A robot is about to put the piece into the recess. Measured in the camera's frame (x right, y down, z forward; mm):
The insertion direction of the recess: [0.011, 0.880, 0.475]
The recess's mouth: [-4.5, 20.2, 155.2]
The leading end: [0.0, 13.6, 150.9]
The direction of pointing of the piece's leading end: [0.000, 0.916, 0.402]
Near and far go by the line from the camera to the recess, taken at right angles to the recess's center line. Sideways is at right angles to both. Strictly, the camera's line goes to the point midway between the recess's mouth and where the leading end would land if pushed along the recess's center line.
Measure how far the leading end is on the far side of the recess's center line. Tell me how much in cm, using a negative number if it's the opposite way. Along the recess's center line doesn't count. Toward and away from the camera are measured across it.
-0.1
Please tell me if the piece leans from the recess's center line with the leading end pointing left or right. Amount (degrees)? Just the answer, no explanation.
0.8 degrees left
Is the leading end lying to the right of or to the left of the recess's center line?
right
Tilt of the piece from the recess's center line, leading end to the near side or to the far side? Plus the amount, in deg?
4.6 degrees to the near side
